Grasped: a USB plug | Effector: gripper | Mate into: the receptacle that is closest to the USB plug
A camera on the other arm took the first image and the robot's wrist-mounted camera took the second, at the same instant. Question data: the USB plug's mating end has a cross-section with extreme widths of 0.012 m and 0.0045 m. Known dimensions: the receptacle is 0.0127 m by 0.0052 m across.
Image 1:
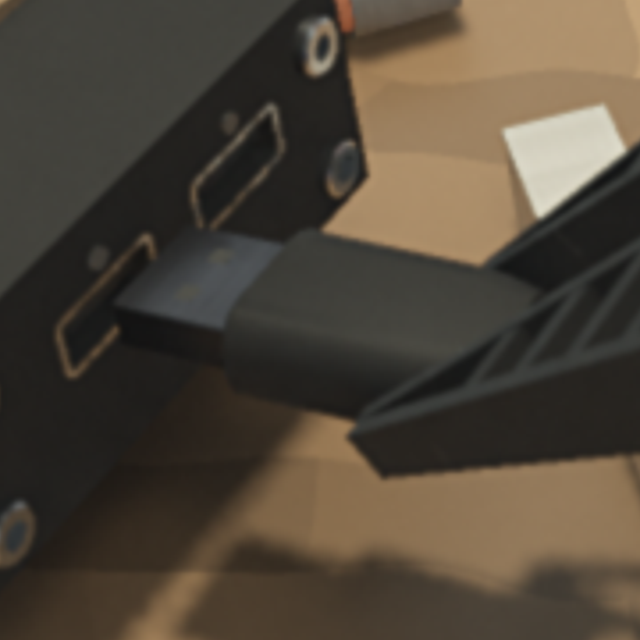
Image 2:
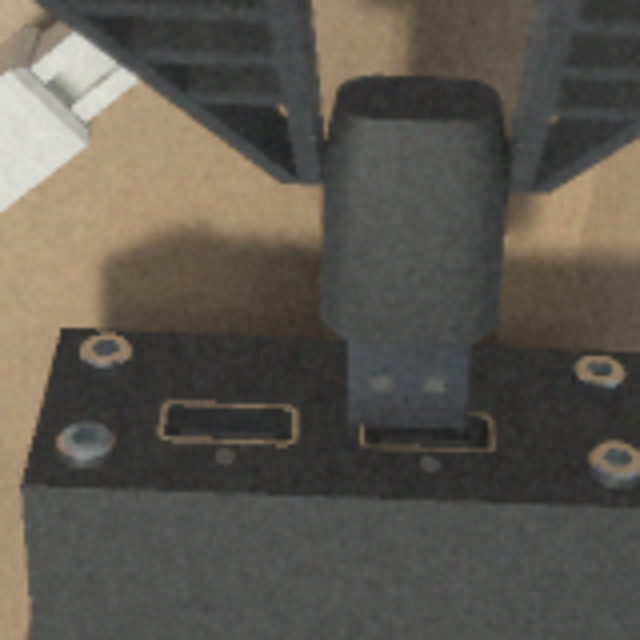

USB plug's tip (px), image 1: x=153, y=282
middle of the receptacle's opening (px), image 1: x=109, y=305
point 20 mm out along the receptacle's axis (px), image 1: x=302, y=361
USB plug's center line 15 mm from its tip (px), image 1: x=301, y=316
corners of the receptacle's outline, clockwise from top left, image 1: x=146, y=237, x=157, y=283, x=71, y=374, x=58, y=328
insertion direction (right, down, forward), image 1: [-0.89, -0.17, 0.42]
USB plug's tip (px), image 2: x=406, y=414
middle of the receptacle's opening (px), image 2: x=427, y=431
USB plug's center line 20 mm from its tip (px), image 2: x=412, y=247
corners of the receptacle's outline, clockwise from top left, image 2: x=364, y=412, x=487, y=417, x=491, y=450, x=364, y=445
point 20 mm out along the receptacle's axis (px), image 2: x=444, y=267
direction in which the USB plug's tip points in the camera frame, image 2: [-0.04, 0.82, 0.57]
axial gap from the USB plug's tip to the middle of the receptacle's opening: 3 mm
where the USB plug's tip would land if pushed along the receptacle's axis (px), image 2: x=403, y=440
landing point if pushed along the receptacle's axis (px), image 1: x=122, y=274
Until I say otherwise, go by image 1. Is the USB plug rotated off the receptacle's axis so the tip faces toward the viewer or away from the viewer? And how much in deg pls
1 degree toward
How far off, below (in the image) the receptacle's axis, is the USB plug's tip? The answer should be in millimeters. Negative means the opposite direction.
-3
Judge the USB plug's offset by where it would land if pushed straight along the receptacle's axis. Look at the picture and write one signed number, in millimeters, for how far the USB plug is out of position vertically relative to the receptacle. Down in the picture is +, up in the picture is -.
-3 mm
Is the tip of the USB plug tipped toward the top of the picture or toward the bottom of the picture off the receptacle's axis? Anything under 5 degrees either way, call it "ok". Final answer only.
ok
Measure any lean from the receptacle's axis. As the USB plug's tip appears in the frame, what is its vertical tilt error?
Tip tilted down
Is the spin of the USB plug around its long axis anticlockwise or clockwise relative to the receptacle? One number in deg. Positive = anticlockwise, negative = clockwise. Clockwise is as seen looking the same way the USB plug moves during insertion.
-3
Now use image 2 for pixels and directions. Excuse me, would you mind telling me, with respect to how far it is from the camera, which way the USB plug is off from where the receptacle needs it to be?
Too near the camera
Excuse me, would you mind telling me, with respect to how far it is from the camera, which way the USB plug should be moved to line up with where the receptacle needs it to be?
Farther from the camera
